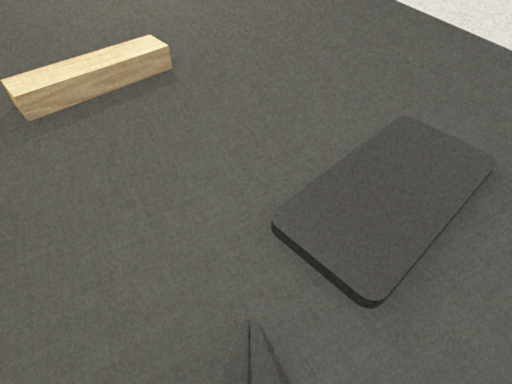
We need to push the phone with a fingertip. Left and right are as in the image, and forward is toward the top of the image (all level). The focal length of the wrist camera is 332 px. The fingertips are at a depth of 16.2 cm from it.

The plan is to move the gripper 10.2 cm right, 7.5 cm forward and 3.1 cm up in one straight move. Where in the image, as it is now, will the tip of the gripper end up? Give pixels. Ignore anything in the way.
(427, 173)

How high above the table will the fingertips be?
3.6 cm

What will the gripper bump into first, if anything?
Nothing

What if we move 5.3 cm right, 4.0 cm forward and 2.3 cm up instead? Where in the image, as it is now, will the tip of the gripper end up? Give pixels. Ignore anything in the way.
(351, 228)

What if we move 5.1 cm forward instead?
(250, 237)

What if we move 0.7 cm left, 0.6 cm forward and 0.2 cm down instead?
(234, 313)

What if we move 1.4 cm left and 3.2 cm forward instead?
(225, 265)
